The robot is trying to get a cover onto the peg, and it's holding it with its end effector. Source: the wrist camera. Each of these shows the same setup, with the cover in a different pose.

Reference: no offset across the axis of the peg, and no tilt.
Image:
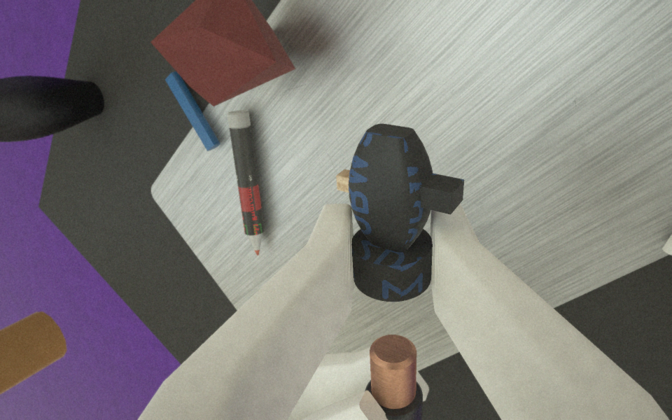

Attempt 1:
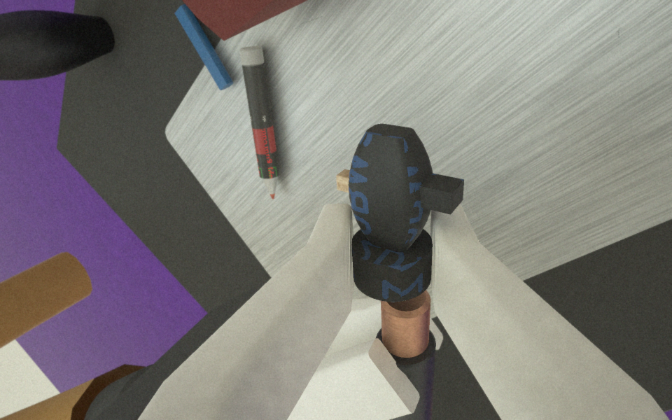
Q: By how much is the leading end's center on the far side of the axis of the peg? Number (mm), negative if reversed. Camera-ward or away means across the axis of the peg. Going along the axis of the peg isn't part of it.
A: -0.7

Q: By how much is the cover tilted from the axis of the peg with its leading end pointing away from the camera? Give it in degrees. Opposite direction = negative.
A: -6

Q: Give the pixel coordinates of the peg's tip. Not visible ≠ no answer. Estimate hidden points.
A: (405, 295)

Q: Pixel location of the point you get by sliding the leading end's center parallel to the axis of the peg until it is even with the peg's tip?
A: (392, 297)

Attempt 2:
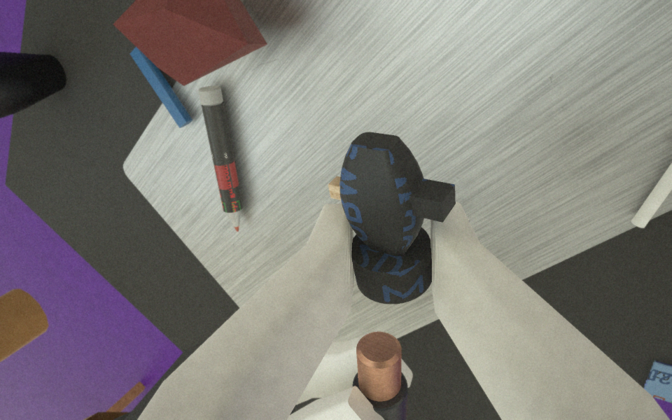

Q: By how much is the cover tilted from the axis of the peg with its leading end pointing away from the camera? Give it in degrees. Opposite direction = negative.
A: 0

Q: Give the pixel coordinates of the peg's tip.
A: (378, 346)

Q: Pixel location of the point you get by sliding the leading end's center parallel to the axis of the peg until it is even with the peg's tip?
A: (394, 346)

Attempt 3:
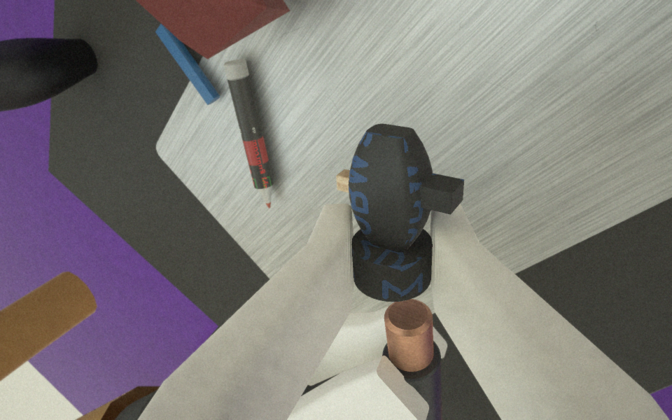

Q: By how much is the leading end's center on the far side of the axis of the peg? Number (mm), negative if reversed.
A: -0.4

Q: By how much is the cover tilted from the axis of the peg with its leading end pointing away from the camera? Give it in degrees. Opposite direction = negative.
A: -8

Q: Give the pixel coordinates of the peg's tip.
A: (407, 313)

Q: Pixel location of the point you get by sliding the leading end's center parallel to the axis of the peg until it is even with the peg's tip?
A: (396, 315)

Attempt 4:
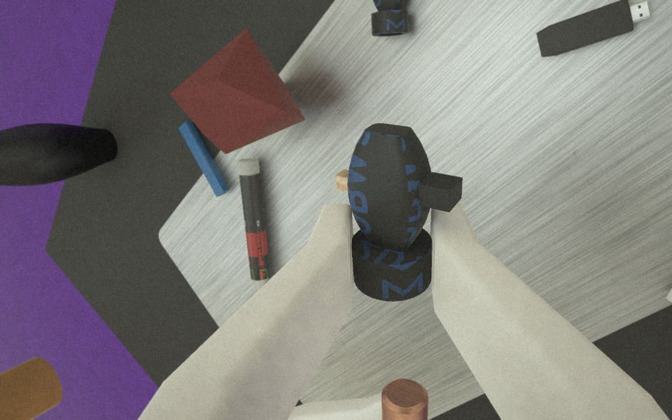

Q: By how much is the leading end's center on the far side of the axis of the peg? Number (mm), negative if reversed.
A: 1.2

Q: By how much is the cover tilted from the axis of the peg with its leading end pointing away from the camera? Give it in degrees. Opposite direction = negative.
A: 5

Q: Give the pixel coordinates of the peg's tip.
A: (404, 392)

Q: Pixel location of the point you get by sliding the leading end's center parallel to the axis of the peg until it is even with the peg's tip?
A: (393, 389)

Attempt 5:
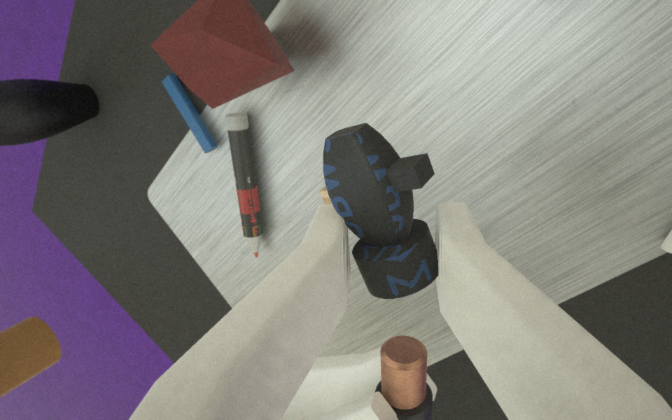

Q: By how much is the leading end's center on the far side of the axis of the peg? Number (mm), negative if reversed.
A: -1.8

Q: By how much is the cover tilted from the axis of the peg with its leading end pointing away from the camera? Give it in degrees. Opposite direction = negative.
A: -7

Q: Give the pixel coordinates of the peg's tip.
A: (403, 349)

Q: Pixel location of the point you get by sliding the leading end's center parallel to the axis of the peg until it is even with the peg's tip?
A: (404, 353)

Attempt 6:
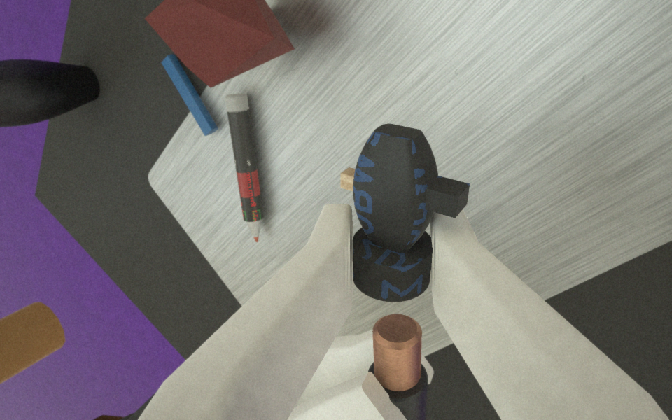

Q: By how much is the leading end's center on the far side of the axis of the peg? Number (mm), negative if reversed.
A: 1.8

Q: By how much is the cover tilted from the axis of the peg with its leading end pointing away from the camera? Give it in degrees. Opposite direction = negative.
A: 0

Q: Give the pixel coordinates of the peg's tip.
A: (397, 327)

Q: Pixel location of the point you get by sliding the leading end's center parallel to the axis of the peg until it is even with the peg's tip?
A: (391, 323)

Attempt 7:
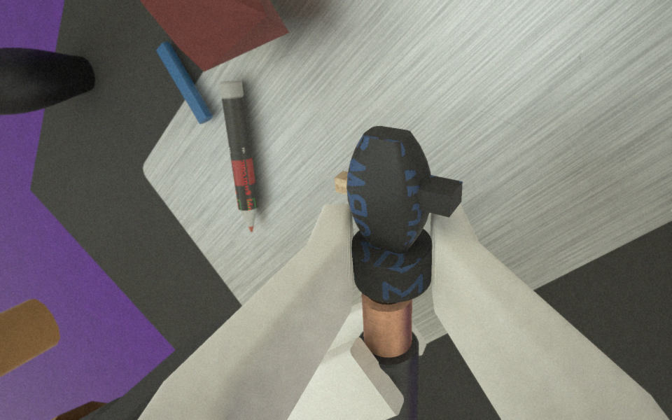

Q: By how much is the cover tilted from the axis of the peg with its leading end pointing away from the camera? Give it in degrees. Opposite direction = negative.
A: 2

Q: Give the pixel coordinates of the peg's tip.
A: (386, 290)

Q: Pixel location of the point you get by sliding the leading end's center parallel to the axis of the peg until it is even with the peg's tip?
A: (392, 290)
